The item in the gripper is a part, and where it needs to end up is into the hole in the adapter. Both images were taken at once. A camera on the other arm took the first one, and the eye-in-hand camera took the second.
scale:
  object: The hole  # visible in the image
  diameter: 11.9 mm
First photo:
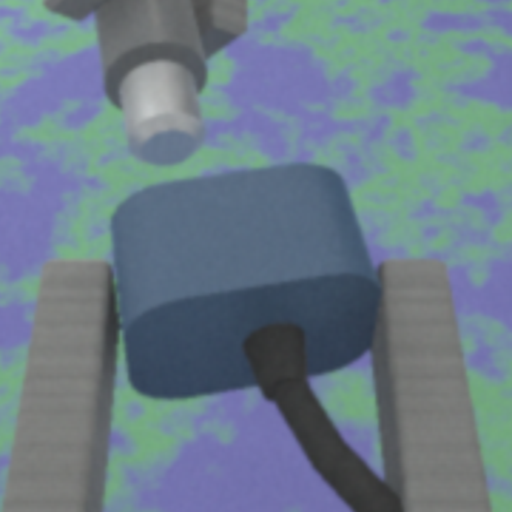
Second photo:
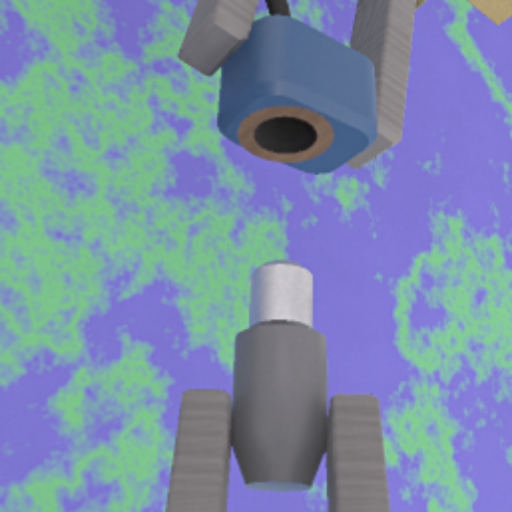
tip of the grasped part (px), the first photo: (168, 148)
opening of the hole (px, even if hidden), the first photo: (244, 219)
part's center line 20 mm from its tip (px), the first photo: (151, 53)
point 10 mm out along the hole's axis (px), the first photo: (230, 157)
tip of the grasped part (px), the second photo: (281, 269)
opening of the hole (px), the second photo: (285, 135)
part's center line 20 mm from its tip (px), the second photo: (280, 373)
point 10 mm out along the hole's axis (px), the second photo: (284, 181)
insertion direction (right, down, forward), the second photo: [0.03, -0.88, 0.48]
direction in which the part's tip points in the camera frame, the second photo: [0.03, -0.88, 0.48]
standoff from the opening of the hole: 21.7 mm
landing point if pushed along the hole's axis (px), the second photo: (284, 171)
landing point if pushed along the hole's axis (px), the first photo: (191, 274)

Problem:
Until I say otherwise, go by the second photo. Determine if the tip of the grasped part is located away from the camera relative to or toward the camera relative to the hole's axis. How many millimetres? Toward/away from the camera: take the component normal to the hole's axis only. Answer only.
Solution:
12.3 mm away

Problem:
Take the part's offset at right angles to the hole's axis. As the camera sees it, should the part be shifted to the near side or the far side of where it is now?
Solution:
the near side

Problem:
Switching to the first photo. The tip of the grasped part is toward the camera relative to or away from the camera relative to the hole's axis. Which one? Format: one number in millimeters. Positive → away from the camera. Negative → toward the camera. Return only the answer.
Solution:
9.3

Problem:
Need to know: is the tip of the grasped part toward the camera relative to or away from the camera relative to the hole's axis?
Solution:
away
